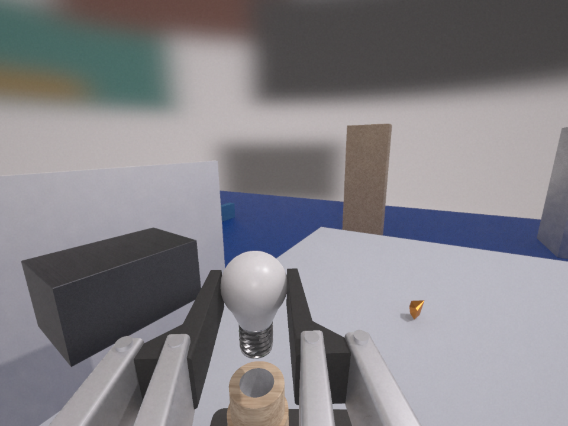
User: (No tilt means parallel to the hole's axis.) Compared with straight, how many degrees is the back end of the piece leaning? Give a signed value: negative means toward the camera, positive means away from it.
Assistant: -4.8°
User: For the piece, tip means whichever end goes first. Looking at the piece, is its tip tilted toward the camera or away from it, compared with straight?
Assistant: away
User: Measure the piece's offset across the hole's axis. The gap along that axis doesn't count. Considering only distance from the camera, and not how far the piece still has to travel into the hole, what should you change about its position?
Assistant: Move it closer to the camera
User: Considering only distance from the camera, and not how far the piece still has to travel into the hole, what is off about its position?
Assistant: It is too far from the camera
